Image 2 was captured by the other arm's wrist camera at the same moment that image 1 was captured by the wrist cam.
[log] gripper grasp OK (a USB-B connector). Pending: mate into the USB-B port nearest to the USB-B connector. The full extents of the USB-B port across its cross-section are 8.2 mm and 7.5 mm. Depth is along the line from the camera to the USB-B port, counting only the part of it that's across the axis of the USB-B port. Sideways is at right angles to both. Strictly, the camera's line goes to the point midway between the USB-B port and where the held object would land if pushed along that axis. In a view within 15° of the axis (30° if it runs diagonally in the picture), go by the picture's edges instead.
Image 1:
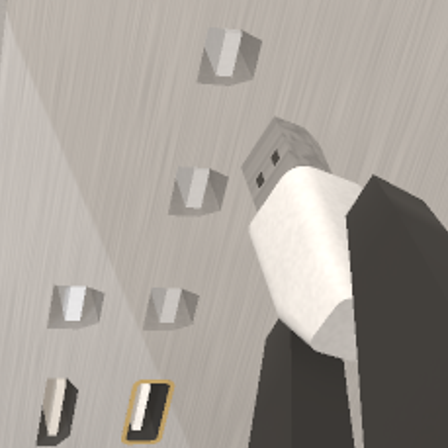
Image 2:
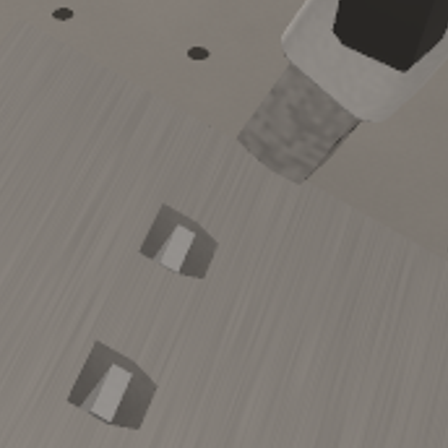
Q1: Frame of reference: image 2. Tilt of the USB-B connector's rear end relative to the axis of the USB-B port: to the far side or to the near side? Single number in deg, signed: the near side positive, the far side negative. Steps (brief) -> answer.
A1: Tip at [285, 147]
10 mm back along its center line: [339, 77]
If it were straight, that would be at [340, 75]
The difference has a component of 2.1 px to the near side
At about 6.86 px/mm, that's 2.1 / 6.86 = 0.3 mm
Its rear end leans asin(0.3 / 10) = 2° that way, so its tip points to the far side
Final answer: 2

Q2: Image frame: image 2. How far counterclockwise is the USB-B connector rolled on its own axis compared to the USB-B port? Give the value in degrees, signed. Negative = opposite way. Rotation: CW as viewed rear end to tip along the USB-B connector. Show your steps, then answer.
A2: Across its tip, its midline runs from [256, 121] to [314, 172]
Matched to the USB-B port, that would run from [251, 128] to [318, 166]
So it's rolled about 18° clockwise
Final answer: -18

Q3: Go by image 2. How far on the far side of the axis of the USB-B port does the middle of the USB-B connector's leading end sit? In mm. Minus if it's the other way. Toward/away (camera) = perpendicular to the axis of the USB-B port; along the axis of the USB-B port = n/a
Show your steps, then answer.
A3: Image 2: tip at [285, 147], USB-B port at [181, 244]
Image 1: tip at [281, 149], USB-B port at [230, 58]
Let g be the gap along the axis, d the offset away from image 2's camera, and s the offset to the right in image 2
s ≈ 2.4 mm
In image 2 it looks 13.2 mm out along the axis: 0.7 g + 0.71 d - 0.01 s = 13.2
In image 1 it looks 12.4 mm out along the axis: 0.55 g - 0.62 d + 0.55 s = 12.4
Solving: g = 19.5 mm, d = -0.6 mm
Final answer: -0.6

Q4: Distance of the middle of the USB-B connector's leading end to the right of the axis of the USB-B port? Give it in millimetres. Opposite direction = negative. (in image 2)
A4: 2.4
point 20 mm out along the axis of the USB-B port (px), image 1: [266, 144]
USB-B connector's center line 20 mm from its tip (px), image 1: [324, 255]
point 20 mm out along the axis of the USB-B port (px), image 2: [269, 125]
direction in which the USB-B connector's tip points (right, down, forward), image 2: [-0.28, 0.51, 0.81]
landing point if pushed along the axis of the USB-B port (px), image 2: [197, 260]
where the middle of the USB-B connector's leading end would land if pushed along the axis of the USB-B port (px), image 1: [245, 65]
